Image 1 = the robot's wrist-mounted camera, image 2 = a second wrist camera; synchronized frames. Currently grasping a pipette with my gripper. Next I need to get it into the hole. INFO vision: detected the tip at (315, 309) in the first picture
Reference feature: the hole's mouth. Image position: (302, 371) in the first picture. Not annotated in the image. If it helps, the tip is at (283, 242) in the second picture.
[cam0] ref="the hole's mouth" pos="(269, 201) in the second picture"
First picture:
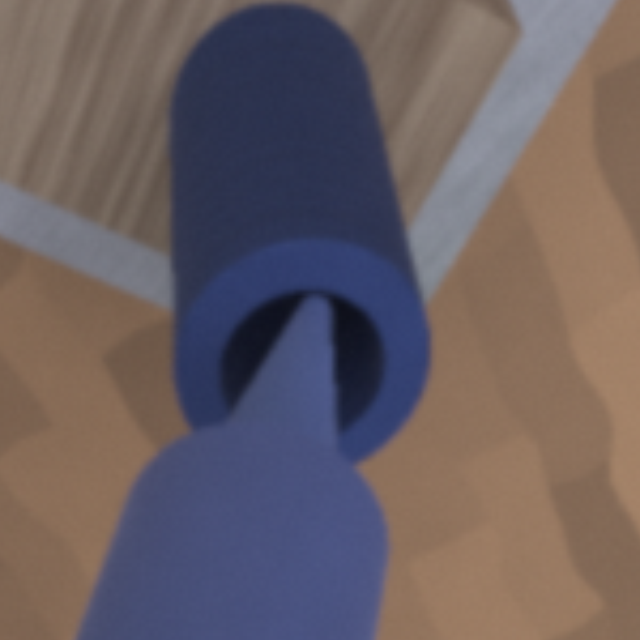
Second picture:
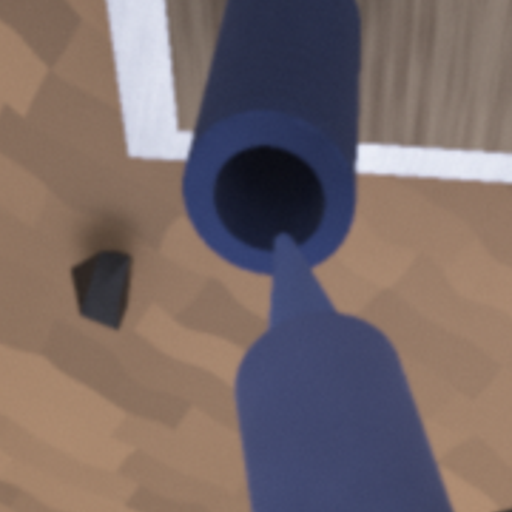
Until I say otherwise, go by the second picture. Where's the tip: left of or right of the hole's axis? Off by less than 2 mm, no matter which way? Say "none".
right
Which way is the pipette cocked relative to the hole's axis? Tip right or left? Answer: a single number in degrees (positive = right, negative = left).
-10
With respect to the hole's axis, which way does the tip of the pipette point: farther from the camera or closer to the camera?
farther
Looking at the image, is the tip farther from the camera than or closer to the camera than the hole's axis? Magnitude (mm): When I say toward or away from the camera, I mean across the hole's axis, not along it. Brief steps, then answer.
The second picture: tip at (283, 242), hole at (269, 201)
The first picture: tip at (315, 309), hole at (302, 371)
Let g be the gap along the axis, d the offset away from the second picture's camera, and s the offset to the right in the second picture
s ≈ 2.4 mm
In the second picture it looks 4.5 mm out along the axis: 0.5 g + 0.87 d - 0.02 s = 4.5
In the first picture it looks -4.4 mm out along the axis: 0.5 g - 0.63 d - 0.59 s = -4.4
Solving: g = 0.4 mm, d = 5.0 mm
=> farther, 5.0 mm
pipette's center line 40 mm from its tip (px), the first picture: (234, 619)
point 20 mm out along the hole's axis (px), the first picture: (319, 512)
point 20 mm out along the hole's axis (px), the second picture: (256, 296)
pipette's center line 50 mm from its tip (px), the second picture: (347, 499)
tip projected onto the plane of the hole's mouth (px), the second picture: (283, 240)
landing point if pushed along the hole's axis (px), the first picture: (315, 307)
